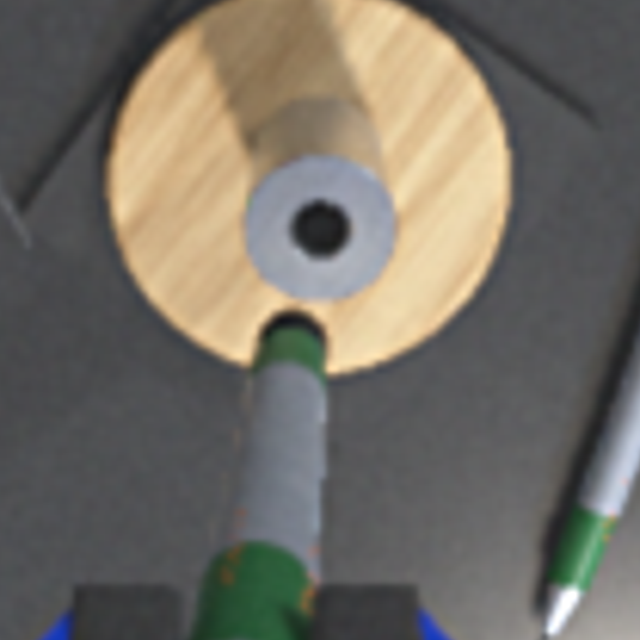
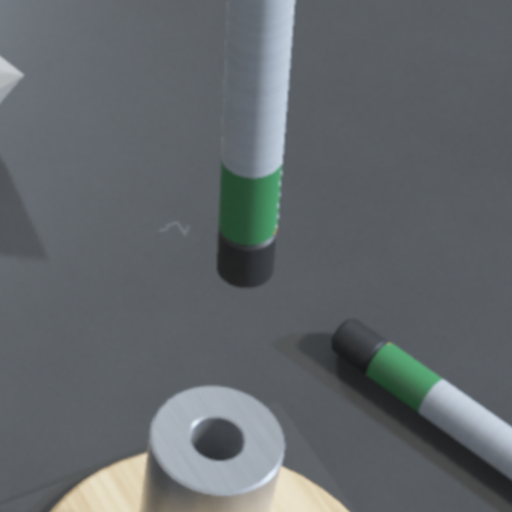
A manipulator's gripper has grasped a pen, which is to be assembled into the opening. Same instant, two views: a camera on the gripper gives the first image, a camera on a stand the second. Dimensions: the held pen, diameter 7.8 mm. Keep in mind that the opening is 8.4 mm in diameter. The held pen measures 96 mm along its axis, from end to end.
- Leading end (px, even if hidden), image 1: (292, 340)
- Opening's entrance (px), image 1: (320, 230)
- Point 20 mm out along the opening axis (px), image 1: (321, 275)
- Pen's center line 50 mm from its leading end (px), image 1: (269, 509)
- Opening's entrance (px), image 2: (217, 437)
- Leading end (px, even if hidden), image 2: (244, 271)
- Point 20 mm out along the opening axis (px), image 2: (232, 356)
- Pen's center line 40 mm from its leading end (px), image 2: (258, 49)
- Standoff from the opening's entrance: 42.3 mm
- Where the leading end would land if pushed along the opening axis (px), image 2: (211, 454)
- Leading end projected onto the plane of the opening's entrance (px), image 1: (295, 233)
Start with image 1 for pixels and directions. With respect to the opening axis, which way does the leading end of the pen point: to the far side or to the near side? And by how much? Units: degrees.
Far side, 5 degrees
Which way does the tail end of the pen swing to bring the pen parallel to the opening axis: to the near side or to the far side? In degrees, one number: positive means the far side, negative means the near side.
+5
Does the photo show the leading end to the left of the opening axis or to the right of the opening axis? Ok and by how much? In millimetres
Left, 3.3 mm
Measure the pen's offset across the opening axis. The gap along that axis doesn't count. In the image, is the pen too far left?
Yes
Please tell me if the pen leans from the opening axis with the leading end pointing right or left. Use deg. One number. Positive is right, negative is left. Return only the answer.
+2
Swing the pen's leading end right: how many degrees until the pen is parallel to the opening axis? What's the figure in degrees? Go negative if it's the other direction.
-2
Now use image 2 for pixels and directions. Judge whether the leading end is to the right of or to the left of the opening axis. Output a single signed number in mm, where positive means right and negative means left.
-0.5
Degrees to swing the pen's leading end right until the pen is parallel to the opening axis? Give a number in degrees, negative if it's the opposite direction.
-5
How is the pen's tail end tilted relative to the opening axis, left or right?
Left
